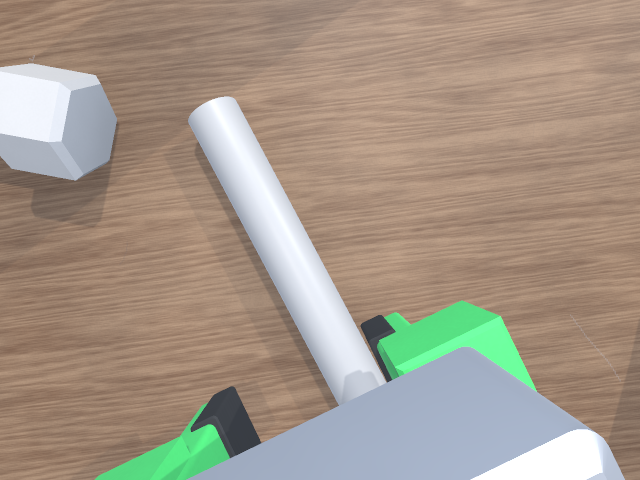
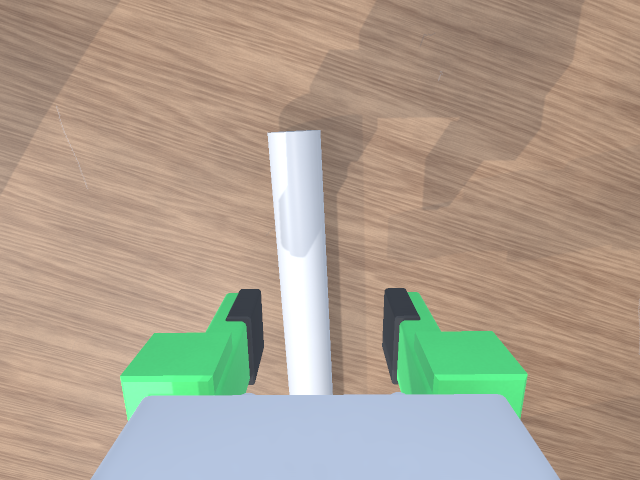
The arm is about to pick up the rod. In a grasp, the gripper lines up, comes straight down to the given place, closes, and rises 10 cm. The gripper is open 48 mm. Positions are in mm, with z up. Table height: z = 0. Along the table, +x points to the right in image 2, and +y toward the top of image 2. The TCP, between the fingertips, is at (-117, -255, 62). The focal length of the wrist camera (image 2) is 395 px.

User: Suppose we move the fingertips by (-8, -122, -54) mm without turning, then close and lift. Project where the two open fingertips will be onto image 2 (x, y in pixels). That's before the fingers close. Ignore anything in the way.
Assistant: (269, 455) and (347, 455)

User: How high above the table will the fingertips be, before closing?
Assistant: 8 mm

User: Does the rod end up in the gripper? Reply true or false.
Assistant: true
